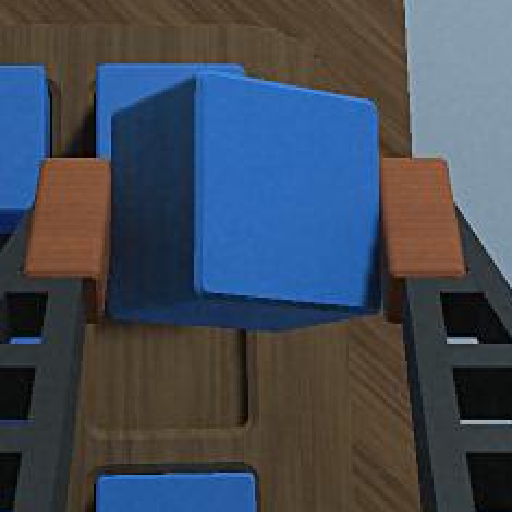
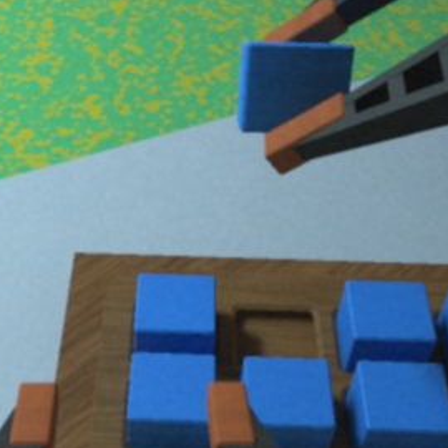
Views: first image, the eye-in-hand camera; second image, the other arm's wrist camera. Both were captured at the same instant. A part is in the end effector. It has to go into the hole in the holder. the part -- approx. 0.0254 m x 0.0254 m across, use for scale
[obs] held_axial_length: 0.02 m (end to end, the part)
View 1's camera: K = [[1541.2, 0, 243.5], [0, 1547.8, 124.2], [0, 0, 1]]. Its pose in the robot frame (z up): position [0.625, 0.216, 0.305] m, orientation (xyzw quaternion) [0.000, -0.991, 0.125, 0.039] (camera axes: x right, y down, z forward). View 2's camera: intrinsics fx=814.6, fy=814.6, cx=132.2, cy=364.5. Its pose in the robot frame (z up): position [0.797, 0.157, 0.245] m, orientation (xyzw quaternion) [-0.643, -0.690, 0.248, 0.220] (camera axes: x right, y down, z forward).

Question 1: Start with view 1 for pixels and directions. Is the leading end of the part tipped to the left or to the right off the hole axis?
Left
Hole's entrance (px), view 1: (170, 350)
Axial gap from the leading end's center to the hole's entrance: 0.0805 m
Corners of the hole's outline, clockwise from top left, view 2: (235, 306), (313, 309), (320, 369), (237, 366)
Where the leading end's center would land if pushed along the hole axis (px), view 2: (255, 334)
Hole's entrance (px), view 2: (276, 337)
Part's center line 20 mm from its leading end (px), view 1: (291, 194)
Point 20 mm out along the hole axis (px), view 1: (174, 336)
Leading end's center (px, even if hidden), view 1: (197, 222)
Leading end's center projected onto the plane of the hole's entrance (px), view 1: (175, 309)
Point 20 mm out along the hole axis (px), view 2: (284, 295)
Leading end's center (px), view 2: (287, 128)
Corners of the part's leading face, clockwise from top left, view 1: (113, 113), (277, 140), (279, 328), (109, 313)
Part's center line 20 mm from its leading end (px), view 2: (295, 45)
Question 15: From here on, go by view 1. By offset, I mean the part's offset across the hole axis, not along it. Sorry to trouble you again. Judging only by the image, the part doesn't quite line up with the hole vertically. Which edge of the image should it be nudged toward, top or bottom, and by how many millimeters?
Bottom, 6.9 mm
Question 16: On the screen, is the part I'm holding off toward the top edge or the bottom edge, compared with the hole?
top
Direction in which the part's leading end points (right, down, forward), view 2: [-0.02, 0.93, 0.38]
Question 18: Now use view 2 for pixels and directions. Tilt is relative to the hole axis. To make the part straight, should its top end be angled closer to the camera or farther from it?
It should be angled closer to the camera.
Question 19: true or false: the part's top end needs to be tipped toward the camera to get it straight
true
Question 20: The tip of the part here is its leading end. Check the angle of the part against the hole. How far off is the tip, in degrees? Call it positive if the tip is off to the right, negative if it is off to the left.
+4°
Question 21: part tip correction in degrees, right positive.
-4
